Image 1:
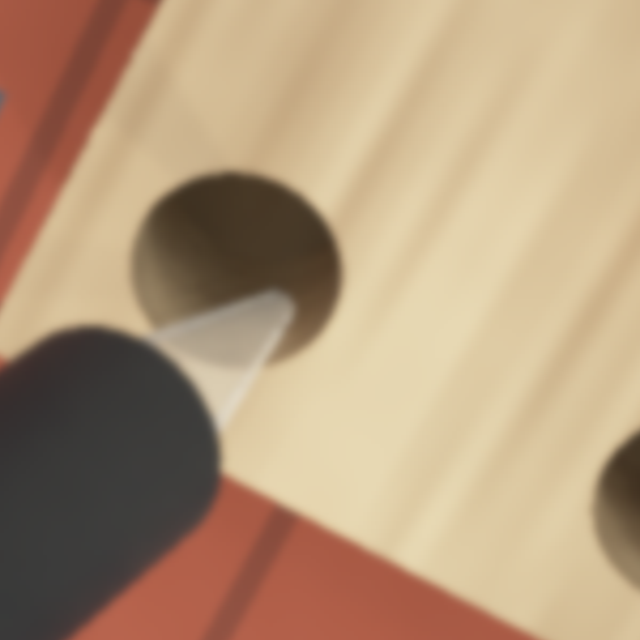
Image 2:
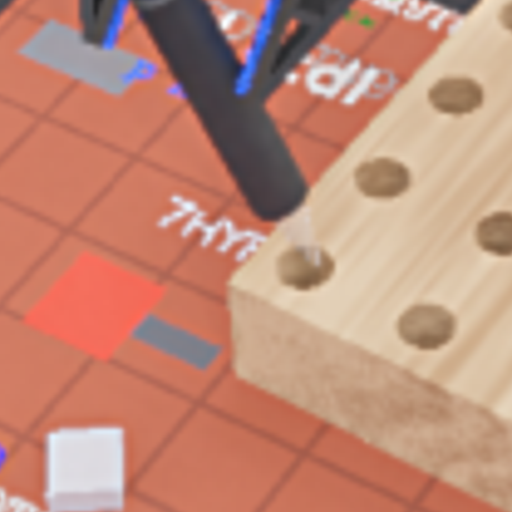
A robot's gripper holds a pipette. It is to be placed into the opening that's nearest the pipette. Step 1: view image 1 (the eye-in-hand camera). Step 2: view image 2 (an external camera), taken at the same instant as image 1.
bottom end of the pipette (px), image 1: (278, 306)
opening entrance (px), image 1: (235, 271)
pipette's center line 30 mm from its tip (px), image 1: (44, 490)
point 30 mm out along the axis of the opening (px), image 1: (173, 455)
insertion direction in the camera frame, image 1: [0.31, -0.30, 0.90]
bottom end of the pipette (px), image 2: (316, 262)
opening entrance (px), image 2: (304, 267)
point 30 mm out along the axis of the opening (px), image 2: (299, 173)
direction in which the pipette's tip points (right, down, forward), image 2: [0.36, 0.66, 0.66]
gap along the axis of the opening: 3 mm
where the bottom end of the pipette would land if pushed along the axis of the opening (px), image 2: (317, 271)
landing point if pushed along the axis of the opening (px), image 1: (283, 290)
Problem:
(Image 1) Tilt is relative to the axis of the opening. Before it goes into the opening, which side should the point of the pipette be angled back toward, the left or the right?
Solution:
It should be angled back toward the left.
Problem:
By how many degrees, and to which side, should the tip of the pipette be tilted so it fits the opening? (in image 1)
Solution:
17.8° to the left
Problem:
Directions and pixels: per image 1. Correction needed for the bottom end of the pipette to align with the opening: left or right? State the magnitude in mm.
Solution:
left, 3 mm
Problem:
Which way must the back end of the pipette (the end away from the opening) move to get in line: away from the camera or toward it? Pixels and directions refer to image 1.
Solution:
Toward it
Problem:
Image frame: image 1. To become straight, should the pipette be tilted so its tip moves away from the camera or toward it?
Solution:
It should be tilted so its tip moves away from the camera.
